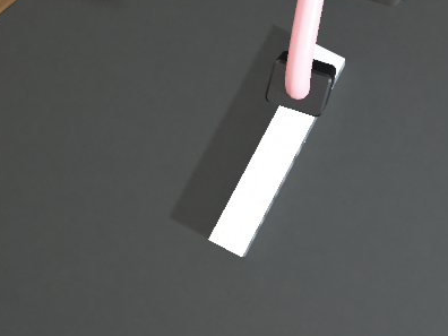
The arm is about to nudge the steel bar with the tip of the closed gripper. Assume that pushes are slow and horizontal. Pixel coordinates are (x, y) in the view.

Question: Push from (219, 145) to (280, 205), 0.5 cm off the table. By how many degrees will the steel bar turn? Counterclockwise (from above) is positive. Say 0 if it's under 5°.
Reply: 26
